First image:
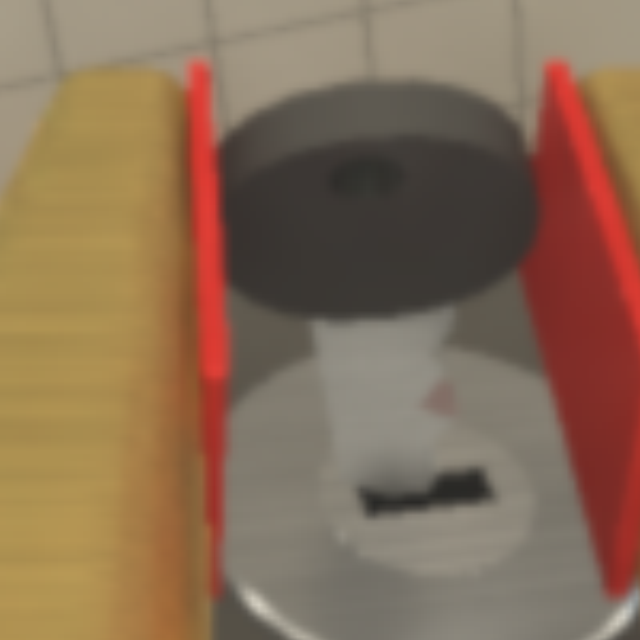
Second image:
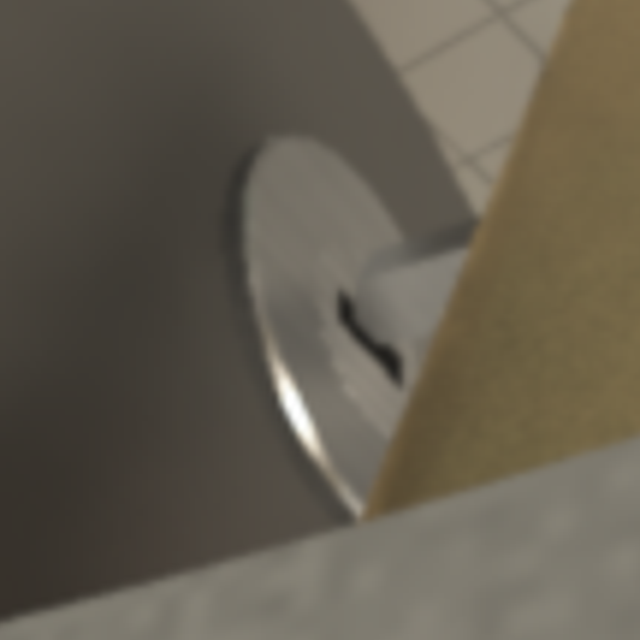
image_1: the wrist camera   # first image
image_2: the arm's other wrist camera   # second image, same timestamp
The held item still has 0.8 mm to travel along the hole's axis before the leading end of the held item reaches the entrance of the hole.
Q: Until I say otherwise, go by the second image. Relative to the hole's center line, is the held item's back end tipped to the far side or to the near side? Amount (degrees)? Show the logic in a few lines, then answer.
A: If it were straight, the held item would be seen about 68° from end-on
It's seen about 48° from end-on
Its back end leans 68 - 48 = 20° to the near side, so its tip points to the far side
=> 20 deg to the near side
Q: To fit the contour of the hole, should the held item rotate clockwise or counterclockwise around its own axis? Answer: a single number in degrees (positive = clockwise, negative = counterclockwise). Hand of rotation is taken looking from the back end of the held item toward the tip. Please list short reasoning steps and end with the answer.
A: Across its tip, its midline runs from [359, 304] to [383, 328]
Matched to the hole, that would run from [359, 307] to [384, 325]
So it's rolled about 9° clockwise
=> -9
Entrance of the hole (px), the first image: [425, 492]
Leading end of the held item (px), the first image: [405, 475]
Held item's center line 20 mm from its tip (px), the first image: [386, 327]
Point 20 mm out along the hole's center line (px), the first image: [449, 263]
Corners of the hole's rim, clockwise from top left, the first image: [353, 483], [482, 467], [498, 502], [366, 518]
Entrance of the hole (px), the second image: [370, 340]
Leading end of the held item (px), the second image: [371, 316]
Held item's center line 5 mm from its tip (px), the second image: [424, 301]
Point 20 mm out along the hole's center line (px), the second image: [632, 240]
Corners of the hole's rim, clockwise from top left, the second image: [336, 285], [402, 358], [403, 393], [336, 321]
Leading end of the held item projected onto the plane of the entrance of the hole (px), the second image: [361, 320]
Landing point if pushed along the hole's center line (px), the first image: [404, 484]
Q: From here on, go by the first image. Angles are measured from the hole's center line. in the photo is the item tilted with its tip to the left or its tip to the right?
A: right
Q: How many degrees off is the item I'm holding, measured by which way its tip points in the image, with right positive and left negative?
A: 6°
